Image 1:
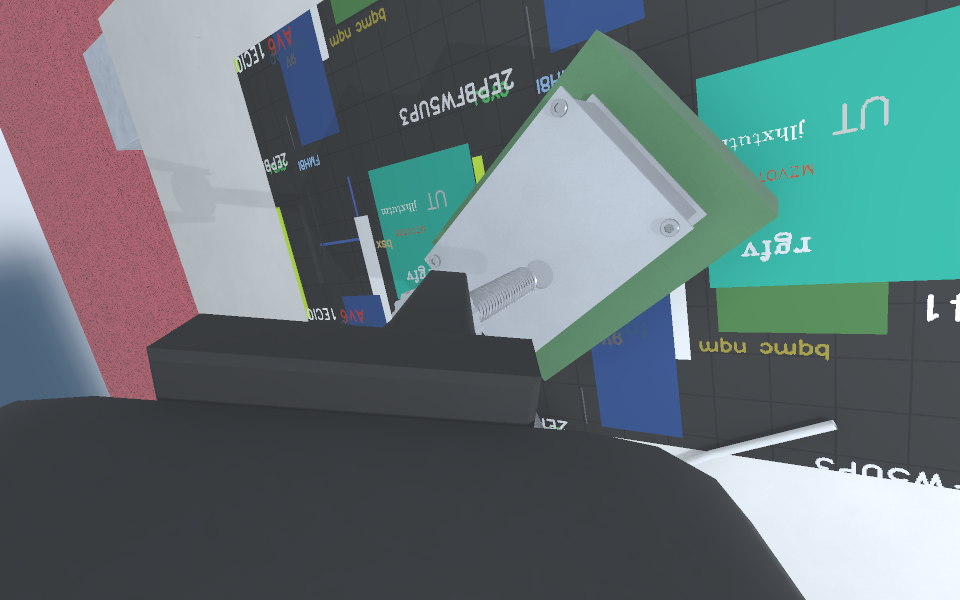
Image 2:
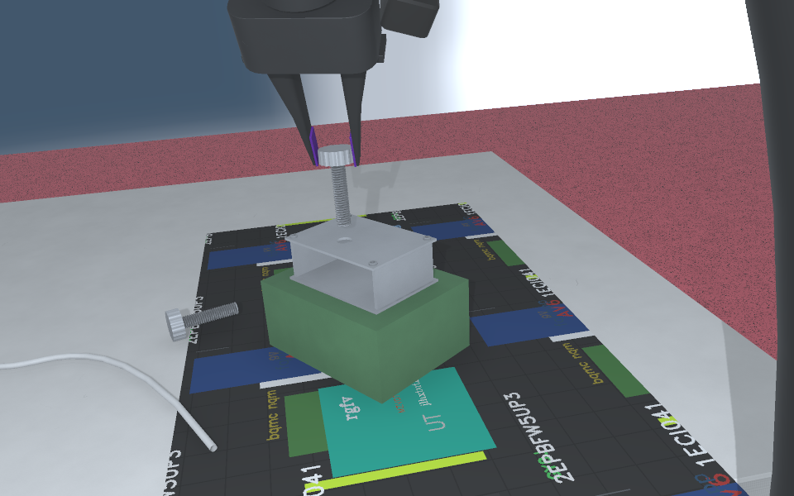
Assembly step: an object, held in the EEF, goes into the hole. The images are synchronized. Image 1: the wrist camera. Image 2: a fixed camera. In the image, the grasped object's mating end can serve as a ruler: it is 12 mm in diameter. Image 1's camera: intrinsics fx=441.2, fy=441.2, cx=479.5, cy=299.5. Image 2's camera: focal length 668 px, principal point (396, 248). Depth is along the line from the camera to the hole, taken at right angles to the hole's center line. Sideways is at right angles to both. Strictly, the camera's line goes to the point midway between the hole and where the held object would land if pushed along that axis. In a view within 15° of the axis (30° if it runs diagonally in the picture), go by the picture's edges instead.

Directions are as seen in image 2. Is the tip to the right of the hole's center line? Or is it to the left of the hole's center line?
right
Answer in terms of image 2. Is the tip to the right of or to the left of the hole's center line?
right
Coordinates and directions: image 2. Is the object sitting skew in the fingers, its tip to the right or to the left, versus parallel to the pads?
right
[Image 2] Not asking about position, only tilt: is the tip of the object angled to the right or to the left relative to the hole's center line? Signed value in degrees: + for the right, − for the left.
+1
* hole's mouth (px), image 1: (539, 274)
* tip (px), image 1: (524, 280)
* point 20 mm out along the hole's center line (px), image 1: (517, 286)
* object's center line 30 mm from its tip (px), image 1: (484, 302)
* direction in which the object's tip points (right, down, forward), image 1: [0.57, -0.30, 0.76]
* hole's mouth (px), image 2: (344, 240)
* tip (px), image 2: (344, 224)
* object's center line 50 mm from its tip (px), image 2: (337, 164)
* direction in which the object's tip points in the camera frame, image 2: [0.07, 0.93, 0.35]
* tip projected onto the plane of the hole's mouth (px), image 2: (345, 240)
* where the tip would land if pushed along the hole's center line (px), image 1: (538, 272)
